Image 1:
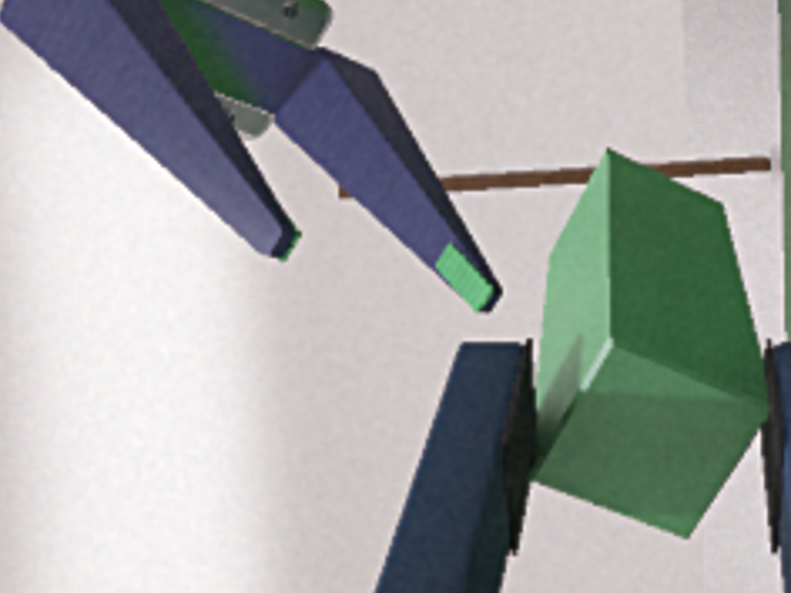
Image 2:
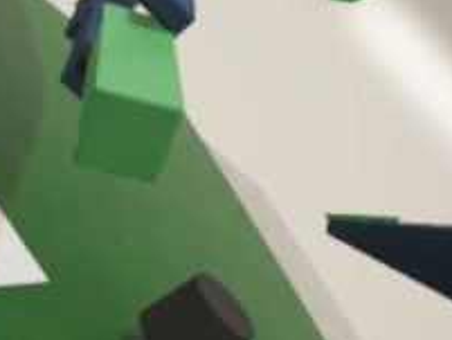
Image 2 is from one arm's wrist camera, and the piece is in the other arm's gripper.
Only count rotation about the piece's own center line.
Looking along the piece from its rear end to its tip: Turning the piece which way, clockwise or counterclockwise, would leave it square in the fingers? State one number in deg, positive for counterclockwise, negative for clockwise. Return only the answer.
+28.1
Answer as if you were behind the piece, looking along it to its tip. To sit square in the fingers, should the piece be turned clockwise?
no
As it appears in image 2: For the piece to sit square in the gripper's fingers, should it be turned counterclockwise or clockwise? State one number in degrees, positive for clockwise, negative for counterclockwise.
+28.1
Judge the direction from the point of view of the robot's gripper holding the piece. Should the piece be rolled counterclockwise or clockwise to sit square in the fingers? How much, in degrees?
counterclockwise, 28.1°
